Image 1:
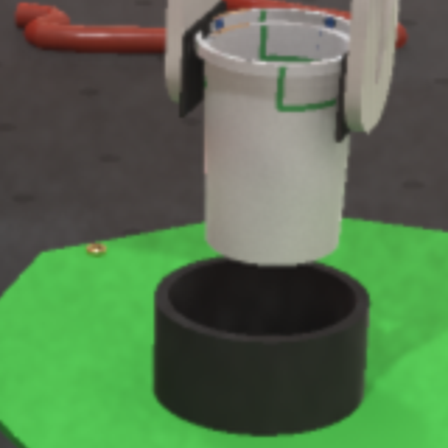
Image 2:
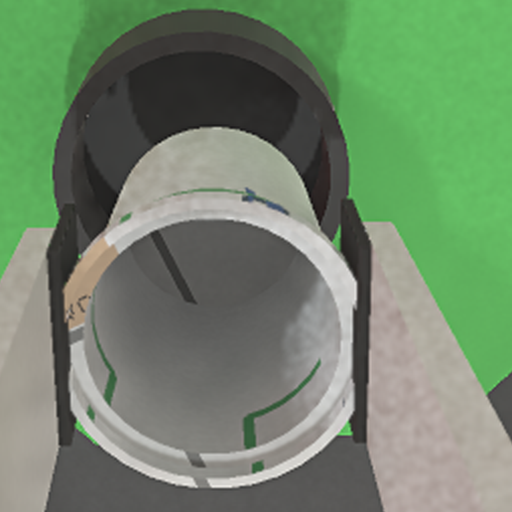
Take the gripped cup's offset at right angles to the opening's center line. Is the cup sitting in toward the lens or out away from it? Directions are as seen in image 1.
in
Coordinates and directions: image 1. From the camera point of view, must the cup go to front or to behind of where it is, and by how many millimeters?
To behind, 2.0 mm
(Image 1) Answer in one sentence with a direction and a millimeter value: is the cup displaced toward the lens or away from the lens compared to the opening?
It is displaced 2.0 mm toward the lens.
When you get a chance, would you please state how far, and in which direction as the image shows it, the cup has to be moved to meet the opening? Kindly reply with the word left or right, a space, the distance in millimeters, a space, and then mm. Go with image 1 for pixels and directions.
left 1.2 mm
